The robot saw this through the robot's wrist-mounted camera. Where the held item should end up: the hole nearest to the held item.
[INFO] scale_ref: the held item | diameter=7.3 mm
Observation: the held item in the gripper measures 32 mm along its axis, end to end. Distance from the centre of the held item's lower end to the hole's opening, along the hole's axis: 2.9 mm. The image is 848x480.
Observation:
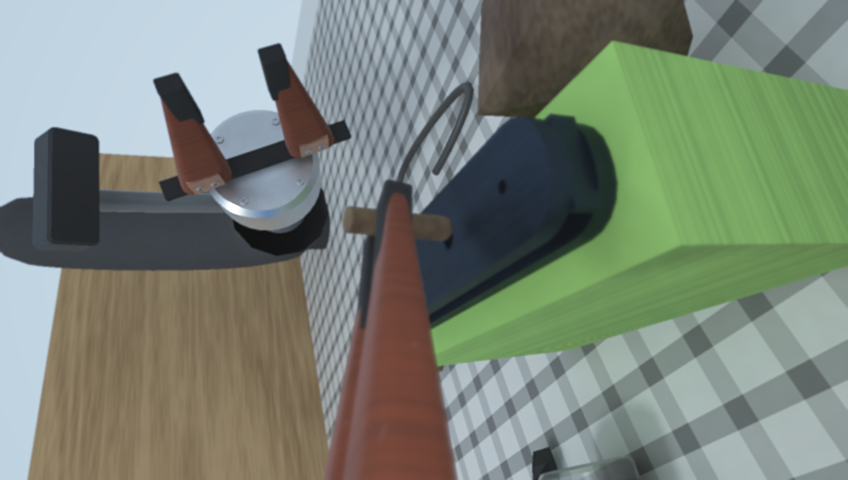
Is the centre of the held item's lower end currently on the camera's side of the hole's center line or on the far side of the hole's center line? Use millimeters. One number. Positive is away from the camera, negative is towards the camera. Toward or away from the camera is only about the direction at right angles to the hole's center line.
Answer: -9.0
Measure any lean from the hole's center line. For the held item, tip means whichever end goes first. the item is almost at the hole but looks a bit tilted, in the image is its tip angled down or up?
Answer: its tip is angled down.
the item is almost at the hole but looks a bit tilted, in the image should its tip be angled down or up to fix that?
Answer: its tip should be angled up.
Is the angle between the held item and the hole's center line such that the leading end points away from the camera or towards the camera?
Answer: away
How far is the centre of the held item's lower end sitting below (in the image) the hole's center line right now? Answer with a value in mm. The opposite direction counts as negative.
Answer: -2.1
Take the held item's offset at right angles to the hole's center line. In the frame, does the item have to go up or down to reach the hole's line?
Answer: It has to go down in the frame.
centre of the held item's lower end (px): (451, 229)
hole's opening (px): (446, 236)
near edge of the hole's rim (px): (451, 236)
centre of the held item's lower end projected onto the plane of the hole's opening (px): (459, 229)
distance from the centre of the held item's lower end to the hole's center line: 9.2 mm
